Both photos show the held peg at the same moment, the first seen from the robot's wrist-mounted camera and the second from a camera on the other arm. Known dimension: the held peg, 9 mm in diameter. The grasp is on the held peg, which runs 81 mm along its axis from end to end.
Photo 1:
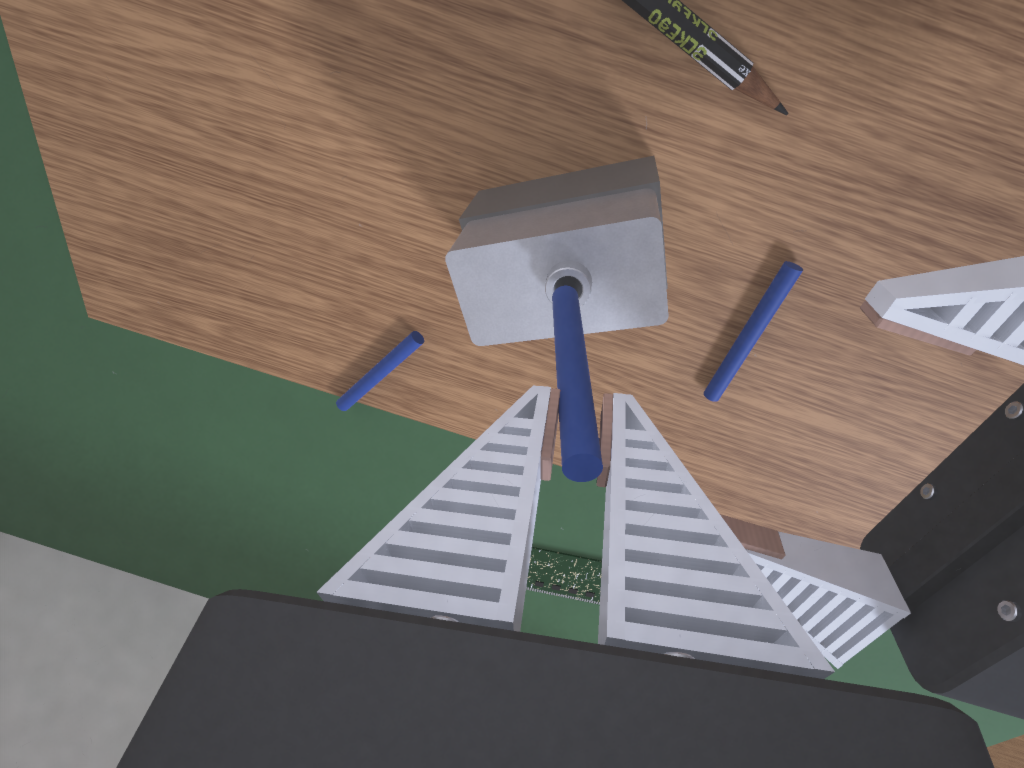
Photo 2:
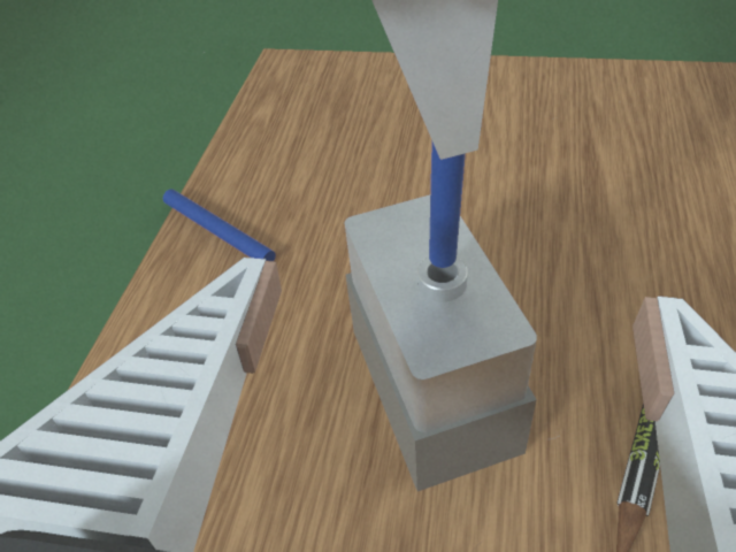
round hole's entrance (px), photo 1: (567, 289)
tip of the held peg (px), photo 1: (565, 297)
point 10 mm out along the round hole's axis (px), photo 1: (565, 303)
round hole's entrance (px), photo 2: (442, 270)
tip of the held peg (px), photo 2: (442, 256)
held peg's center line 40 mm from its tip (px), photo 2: (447, 169)
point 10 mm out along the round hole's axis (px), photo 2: (442, 249)
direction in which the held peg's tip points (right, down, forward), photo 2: [0.06, 0.58, 0.81]
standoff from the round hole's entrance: 6.2 mm
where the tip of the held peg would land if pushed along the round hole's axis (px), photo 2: (442, 269)
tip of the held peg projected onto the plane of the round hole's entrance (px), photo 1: (566, 289)
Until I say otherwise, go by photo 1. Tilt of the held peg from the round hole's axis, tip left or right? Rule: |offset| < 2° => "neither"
left
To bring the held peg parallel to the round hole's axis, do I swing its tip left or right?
right
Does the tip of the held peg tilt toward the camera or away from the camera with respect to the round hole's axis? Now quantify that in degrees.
away, 1.0°
